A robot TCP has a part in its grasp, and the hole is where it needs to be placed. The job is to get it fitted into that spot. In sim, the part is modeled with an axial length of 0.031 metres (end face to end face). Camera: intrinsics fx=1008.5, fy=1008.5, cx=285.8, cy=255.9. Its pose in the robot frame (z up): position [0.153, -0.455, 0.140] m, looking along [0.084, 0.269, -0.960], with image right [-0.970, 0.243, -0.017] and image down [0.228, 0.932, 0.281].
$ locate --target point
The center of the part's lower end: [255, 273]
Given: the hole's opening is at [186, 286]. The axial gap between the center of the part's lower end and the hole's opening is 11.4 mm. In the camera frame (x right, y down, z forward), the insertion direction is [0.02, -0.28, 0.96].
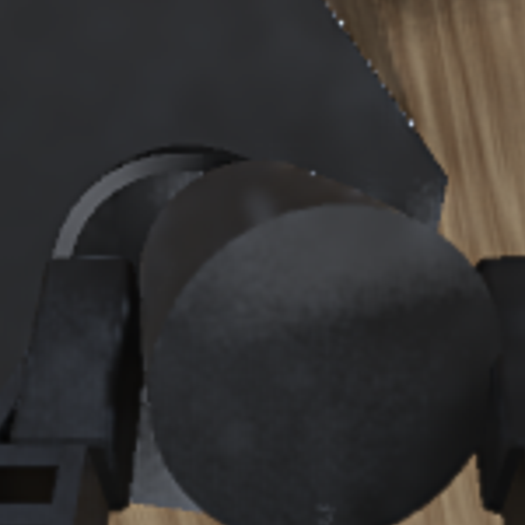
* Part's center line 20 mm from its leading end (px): [300, 337]
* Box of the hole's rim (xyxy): [69, 171, 303, 394]
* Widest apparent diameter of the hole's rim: 237 px
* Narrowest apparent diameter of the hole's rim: 222 px
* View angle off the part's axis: 20 degrees
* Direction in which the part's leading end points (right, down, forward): [-0.23, -0.27, 0.94]
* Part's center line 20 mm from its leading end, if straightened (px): [245, 340]
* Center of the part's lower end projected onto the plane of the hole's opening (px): [259, 245]

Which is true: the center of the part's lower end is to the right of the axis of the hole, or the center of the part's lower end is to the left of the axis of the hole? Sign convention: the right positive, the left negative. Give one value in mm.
7.2

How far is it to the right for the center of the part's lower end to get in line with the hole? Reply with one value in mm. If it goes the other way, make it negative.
-7.2

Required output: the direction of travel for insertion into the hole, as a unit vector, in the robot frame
[0.00, 0.00, -1.00]

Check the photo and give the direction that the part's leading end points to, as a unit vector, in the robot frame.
[0.24, -0.05, -0.97]

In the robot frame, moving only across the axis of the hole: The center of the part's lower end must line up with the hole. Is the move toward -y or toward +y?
+y

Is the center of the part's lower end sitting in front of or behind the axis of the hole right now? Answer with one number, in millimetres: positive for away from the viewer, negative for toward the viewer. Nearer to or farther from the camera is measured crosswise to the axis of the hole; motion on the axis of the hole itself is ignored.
-7.4

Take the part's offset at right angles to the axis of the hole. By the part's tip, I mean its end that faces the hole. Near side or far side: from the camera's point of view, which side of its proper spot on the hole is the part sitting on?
Near side

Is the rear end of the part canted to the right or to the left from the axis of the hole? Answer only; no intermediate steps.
Right

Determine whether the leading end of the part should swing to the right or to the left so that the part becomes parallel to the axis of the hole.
Right

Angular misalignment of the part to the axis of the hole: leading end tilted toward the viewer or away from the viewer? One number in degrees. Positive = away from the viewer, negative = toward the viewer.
4

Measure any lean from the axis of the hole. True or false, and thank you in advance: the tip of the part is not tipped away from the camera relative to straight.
False
